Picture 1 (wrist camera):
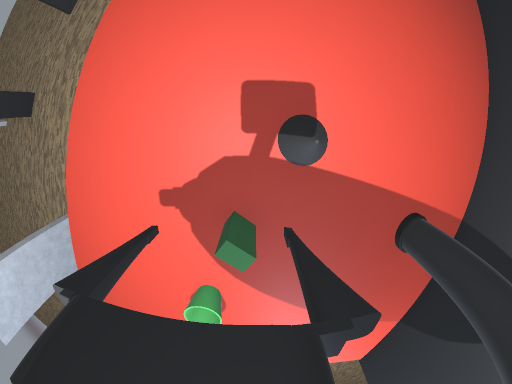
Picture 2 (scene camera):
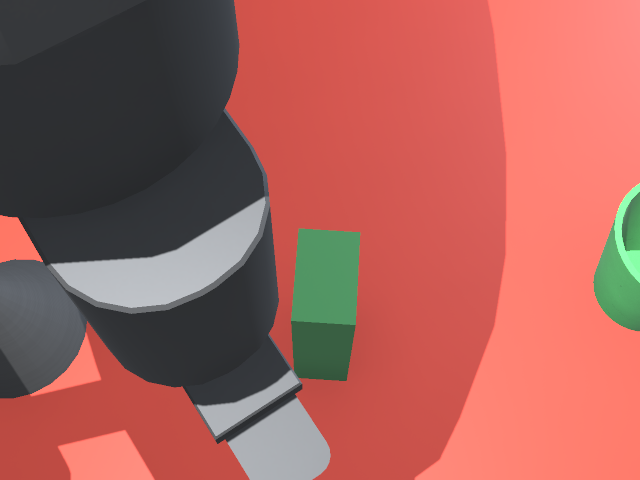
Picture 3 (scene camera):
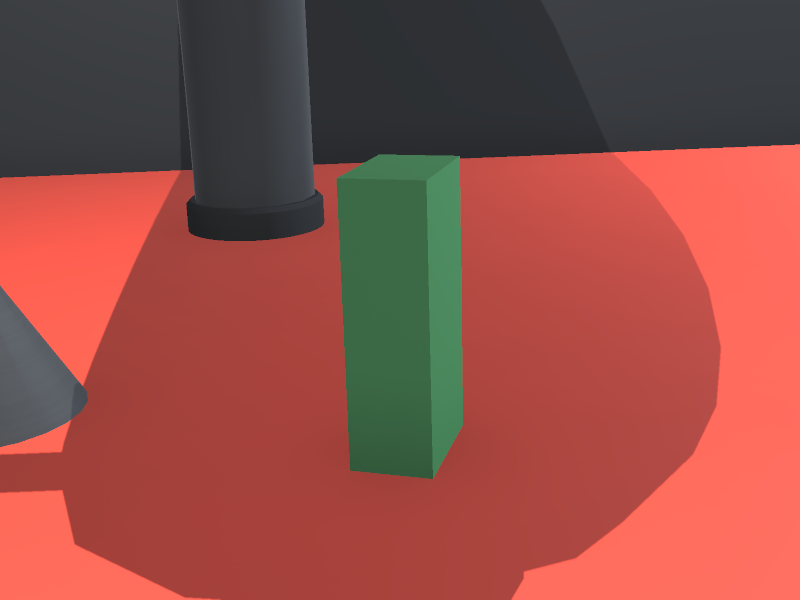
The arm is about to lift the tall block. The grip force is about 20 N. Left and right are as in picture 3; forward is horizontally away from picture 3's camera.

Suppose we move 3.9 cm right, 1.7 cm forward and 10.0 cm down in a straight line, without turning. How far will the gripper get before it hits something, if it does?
All the way
